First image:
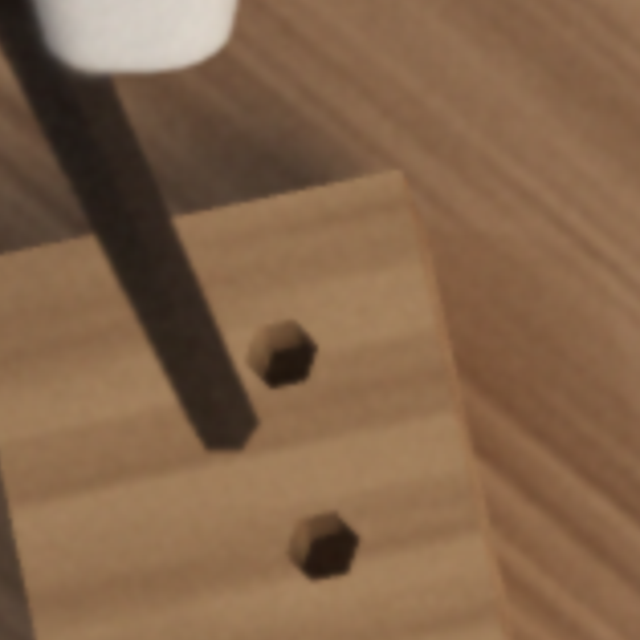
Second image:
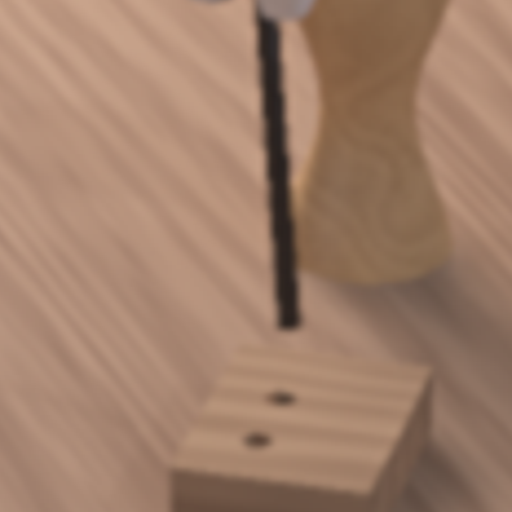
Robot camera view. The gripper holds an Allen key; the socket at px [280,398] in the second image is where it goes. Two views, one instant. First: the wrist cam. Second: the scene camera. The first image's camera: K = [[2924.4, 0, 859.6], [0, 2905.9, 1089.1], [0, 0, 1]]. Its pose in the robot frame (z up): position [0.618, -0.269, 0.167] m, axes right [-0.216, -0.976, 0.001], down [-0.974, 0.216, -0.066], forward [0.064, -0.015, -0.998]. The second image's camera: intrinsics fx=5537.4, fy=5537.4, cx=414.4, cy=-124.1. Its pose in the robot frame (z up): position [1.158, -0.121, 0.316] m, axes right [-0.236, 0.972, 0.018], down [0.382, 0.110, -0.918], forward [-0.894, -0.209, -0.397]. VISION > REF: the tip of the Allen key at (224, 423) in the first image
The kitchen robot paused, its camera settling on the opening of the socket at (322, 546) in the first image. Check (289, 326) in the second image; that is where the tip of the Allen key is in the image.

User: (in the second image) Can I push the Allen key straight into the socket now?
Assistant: No. Tilt the Allen key's tail end 4° right, pivoting on its tip. Turn it 12° counterclockwise, as seen from its tail end. Shift the Allen key 1 mm left and 4 mm to the far side. Then guide it straight in.
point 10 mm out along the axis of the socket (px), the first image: (280, 488)
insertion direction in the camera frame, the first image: [0.00, 0.07, 1.00]
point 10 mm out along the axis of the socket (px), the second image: (281, 315)
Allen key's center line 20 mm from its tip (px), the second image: (277, 157)
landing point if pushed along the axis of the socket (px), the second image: (288, 414)
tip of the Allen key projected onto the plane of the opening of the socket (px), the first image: (273, 489)
